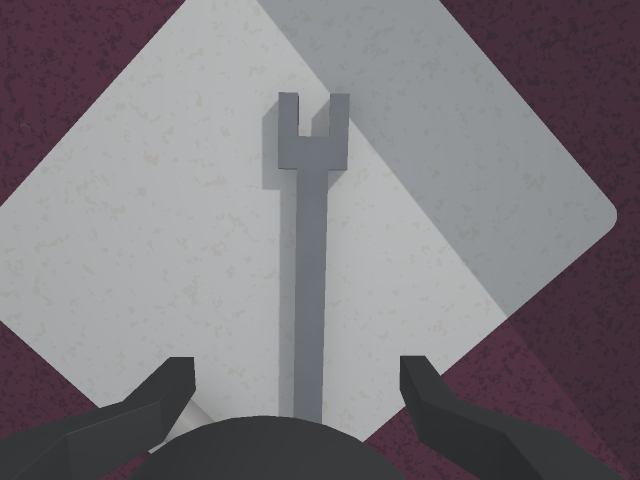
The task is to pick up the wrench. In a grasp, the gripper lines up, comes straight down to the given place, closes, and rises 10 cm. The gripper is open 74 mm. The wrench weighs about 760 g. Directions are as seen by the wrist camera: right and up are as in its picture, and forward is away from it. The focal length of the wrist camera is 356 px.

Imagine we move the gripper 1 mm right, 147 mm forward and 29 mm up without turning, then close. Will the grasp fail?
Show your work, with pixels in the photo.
Open fingertips: (263, 265) and (358, 264)
Their height above the table: 7 mm
Way in: clear.
The fingers overlap it by 7 mm from their tips.
Width at the pads: 23 mm
Once gripped, the pads press on it head-on.
Weight: about 760 g
Center of mass: (310, 264), 1 mm horizontally from the middle of where it's gripped
The pads can hold that.
Answer: No

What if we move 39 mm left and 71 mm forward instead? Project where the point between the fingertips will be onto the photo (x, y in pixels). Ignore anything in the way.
(235, 325)

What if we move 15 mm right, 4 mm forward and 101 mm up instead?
(337, 98)

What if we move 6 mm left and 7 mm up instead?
(281, 355)
